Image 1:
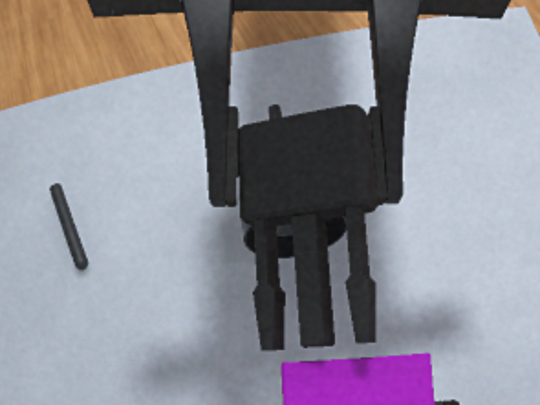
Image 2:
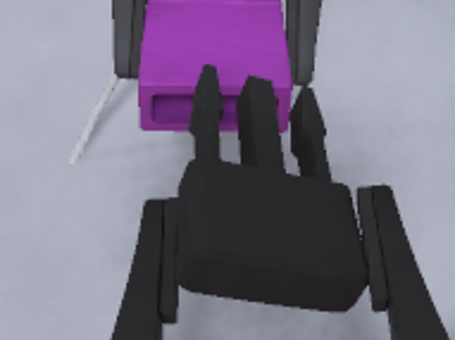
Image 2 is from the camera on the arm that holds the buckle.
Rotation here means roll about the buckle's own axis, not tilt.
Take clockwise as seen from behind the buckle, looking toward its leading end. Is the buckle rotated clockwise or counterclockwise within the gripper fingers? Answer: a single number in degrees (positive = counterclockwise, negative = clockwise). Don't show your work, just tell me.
-22

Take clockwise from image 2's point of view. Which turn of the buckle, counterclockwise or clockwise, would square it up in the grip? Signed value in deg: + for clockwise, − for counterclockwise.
-22
